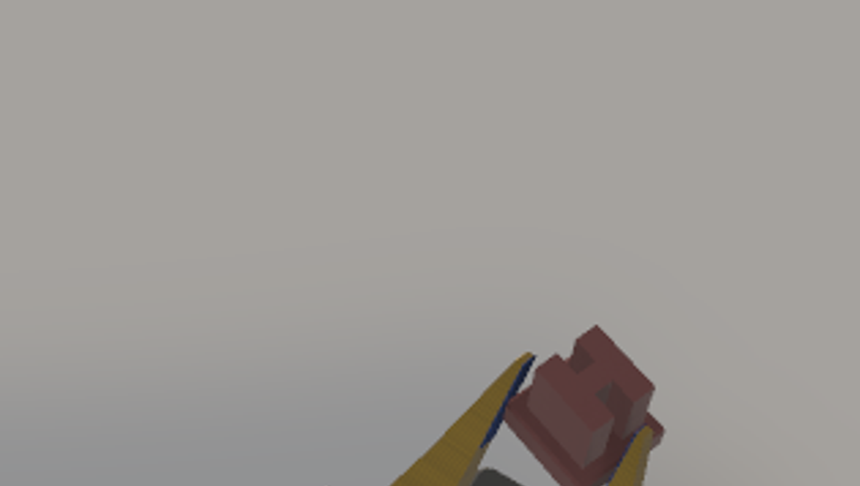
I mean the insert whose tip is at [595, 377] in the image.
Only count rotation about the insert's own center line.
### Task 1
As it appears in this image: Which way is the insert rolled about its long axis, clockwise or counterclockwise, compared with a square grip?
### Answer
clockwise
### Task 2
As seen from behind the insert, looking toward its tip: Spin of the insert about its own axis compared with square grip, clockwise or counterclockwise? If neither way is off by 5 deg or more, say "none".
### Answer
counterclockwise
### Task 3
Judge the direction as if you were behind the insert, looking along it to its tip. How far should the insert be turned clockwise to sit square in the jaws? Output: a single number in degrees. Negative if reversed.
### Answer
18
